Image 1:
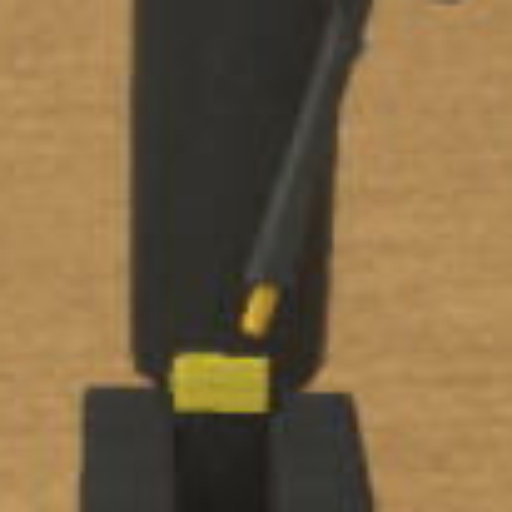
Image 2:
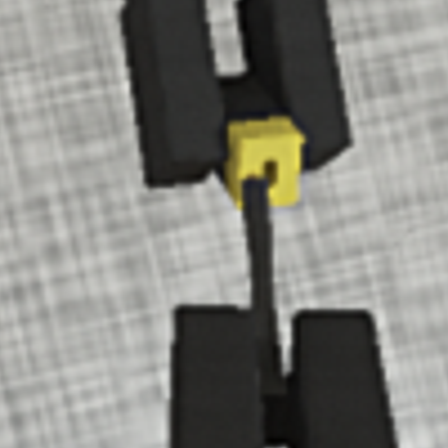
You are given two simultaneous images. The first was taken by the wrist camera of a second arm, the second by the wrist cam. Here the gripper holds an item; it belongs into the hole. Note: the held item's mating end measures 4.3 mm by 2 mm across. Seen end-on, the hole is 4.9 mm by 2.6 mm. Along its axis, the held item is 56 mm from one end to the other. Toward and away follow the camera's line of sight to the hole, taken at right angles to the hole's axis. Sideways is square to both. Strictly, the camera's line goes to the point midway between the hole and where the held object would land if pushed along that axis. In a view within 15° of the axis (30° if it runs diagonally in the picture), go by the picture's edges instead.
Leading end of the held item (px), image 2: (254, 184)
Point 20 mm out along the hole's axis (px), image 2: (316, 239)

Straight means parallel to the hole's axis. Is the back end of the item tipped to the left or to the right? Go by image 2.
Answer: left

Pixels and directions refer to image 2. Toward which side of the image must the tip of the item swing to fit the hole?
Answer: Left
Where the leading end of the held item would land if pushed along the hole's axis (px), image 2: (246, 173)
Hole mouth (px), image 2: (269, 173)
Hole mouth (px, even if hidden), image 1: (218, 362)

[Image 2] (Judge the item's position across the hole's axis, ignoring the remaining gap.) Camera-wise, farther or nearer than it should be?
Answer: Nearer

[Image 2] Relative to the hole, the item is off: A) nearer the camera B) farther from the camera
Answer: A
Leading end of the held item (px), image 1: (253, 330)
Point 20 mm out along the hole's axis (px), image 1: (222, 181)
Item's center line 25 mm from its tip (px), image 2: (261, 277)

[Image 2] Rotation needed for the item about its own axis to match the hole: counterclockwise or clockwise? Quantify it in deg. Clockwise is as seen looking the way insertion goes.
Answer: Unclear from this view: somewhere between 26° clockwise and 17° counterclockwise. I'd look again from closer, or from another side.

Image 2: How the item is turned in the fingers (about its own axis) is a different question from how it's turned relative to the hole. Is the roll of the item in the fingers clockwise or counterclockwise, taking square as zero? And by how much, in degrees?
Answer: Unclear from this view: somewhere between 29° clockwise and 14° counterclockwise. A closer look or another angle would help.
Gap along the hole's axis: 3.6 mm
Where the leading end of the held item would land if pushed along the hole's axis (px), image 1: (252, 363)
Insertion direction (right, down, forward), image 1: [-0.04, 0.99, -0.15]

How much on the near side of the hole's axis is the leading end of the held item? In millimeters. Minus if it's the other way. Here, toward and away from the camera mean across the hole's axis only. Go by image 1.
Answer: 0.1
